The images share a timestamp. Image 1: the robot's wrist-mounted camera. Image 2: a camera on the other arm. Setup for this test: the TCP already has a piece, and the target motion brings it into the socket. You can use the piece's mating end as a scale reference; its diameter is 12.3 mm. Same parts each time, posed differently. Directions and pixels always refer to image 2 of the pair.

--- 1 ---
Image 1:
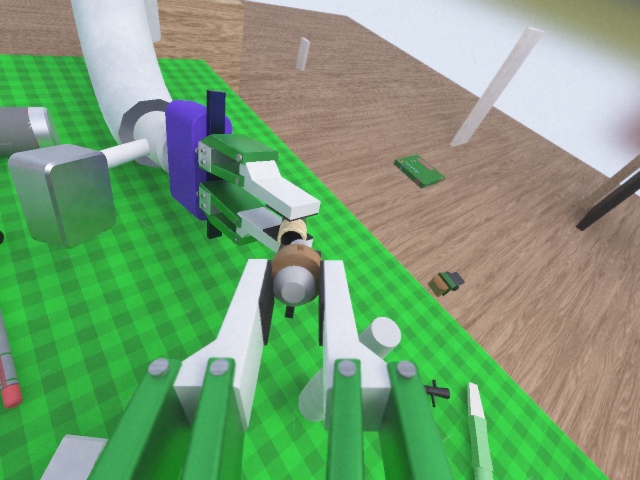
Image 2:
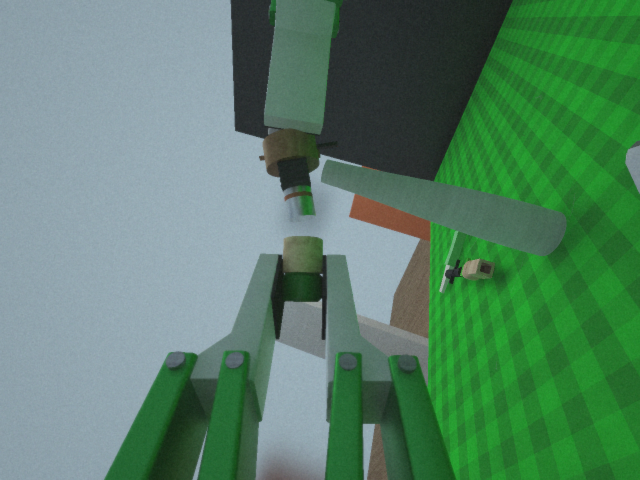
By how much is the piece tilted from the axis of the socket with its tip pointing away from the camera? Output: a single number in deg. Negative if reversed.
2
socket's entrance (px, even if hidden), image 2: [303, 239]
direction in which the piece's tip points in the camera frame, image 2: [0.17, 0.98, -0.14]

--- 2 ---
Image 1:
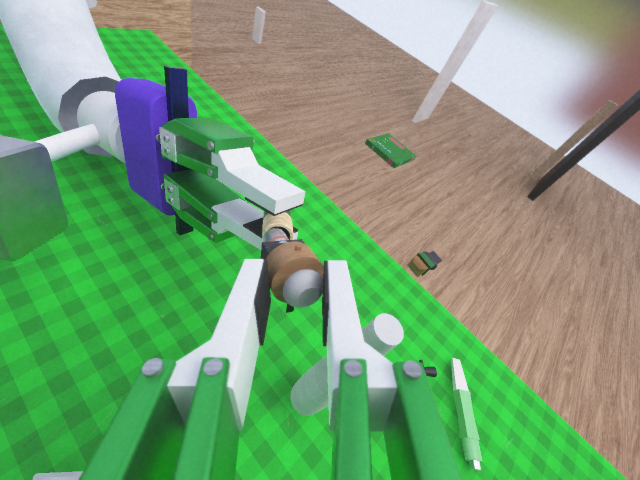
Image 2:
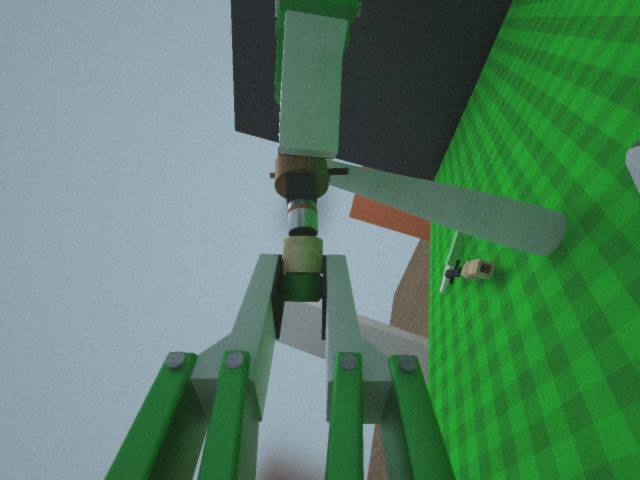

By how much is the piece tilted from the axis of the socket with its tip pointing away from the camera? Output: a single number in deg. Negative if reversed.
-17
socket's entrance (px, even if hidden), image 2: [303, 239]
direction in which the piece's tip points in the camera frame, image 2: [0.05, 0.89, -0.45]

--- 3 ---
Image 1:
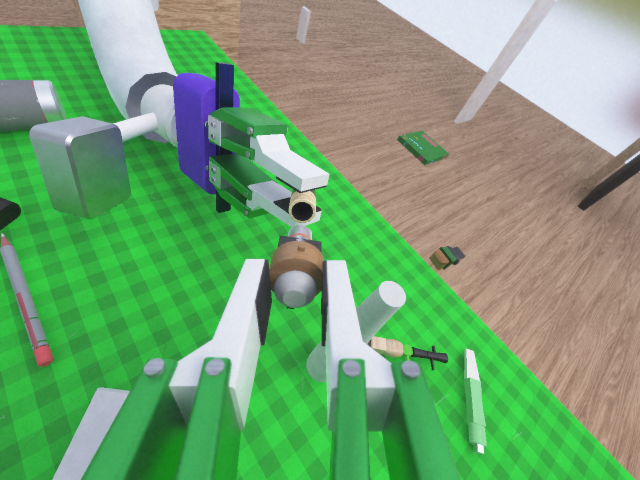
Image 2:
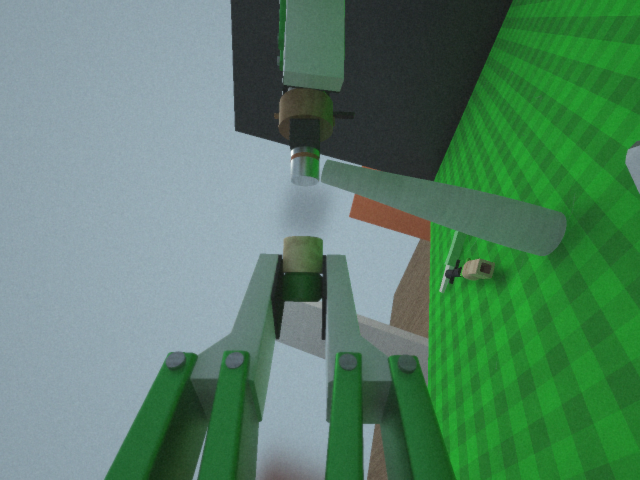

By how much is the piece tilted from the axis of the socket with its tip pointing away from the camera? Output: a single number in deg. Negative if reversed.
0
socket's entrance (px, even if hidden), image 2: [303, 239]
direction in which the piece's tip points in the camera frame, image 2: [-0.01, 0.98, -0.18]

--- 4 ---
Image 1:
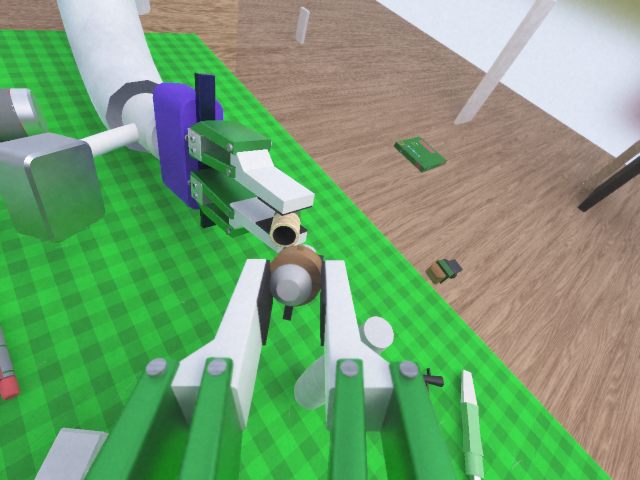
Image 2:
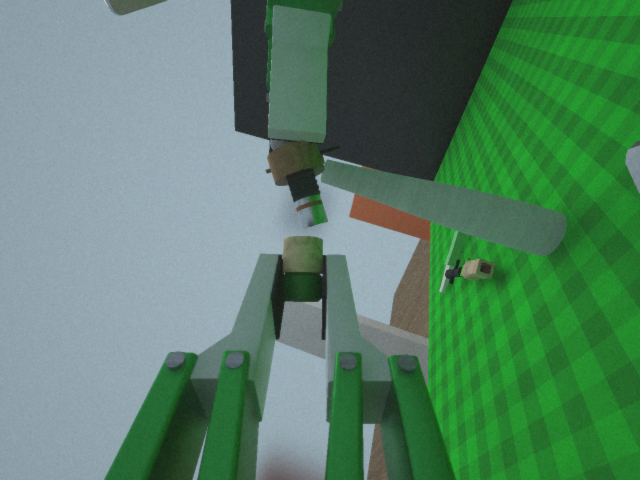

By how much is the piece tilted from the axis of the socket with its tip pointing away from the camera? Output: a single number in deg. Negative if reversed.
9
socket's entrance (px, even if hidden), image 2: [303, 239]
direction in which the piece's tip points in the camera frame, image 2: [0.30, 0.95, 0.00]

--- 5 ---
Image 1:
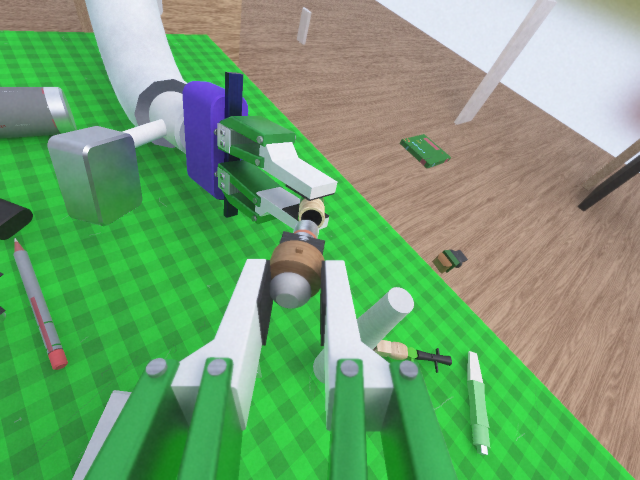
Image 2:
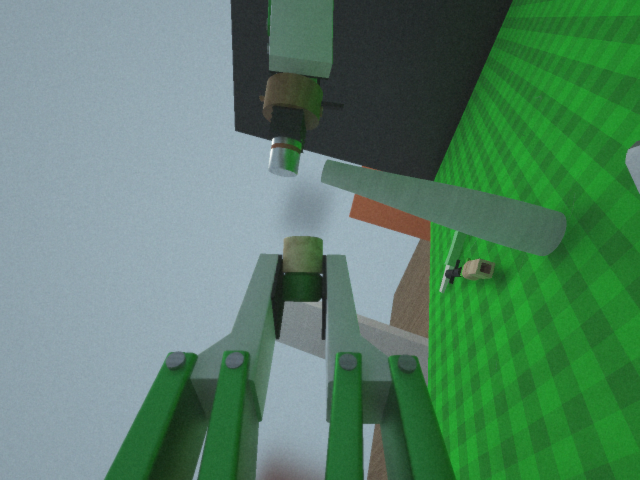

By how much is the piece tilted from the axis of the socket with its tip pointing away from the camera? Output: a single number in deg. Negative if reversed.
8
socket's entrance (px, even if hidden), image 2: [303, 239]
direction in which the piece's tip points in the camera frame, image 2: [-0.14, 0.99, -0.06]
